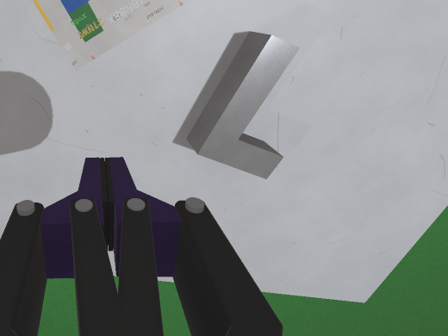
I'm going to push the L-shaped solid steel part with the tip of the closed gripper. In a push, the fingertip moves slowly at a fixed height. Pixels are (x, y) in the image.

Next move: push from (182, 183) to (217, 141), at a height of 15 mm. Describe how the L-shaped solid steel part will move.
It slides along with almost no turn.
